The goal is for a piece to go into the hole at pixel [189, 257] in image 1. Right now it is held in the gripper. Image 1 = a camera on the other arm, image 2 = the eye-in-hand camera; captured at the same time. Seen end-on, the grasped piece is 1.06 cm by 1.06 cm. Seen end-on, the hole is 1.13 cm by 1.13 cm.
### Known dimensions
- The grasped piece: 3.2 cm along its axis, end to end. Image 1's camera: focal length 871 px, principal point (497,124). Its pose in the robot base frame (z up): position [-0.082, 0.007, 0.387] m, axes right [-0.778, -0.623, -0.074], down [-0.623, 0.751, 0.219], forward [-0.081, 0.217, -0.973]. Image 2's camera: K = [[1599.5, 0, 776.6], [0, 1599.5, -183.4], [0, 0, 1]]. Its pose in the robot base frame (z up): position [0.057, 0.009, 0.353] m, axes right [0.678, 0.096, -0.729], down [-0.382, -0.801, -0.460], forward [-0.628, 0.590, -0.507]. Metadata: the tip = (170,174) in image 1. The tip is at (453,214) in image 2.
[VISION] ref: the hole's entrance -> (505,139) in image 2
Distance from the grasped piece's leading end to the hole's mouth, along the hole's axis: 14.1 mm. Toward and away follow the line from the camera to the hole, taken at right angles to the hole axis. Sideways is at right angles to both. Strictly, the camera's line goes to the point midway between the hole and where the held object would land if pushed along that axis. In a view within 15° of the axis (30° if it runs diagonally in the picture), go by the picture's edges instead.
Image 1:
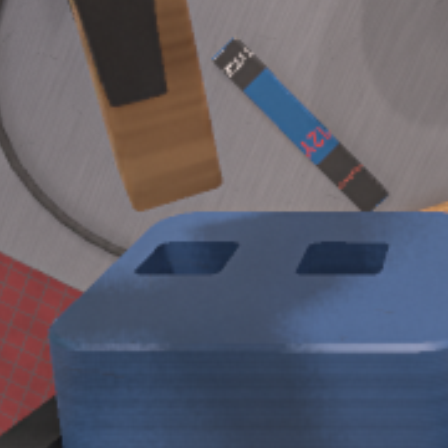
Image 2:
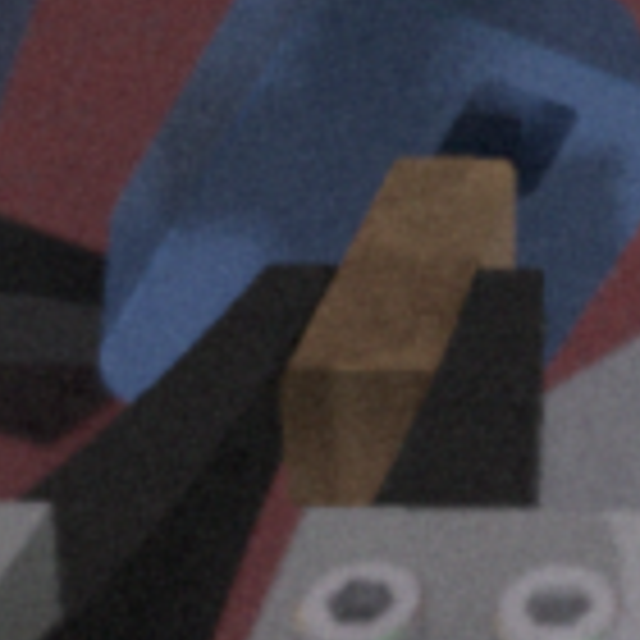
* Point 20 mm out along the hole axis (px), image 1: (176,113)
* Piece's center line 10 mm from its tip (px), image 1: (153,107)
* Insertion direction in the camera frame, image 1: [-0.01, 0.97, 0.25]
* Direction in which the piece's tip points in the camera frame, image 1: [-0.03, 0.81, 0.58]
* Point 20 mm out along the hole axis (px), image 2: (545,268)
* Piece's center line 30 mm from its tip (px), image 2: (370,418)
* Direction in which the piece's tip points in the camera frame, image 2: [-0.01, -0.23, 0.97]
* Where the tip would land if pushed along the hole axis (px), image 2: (431,126)
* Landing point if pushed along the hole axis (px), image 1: (179,280)
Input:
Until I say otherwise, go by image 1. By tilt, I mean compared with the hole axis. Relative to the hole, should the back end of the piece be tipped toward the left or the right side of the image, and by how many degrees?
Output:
Toward the right side, 6.1 degrees
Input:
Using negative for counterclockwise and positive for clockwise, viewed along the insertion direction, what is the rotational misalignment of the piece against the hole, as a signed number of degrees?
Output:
-31.0°
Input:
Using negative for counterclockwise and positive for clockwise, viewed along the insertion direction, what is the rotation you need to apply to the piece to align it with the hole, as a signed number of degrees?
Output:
+31.0°
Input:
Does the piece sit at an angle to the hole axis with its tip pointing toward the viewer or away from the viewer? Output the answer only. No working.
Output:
Away
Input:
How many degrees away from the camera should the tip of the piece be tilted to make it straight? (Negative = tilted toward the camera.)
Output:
-20.1°
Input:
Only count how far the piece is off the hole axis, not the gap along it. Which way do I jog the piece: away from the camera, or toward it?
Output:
away
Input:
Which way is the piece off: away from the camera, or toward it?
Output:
toward
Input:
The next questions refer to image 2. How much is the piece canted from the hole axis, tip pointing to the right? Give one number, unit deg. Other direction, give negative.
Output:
16.2
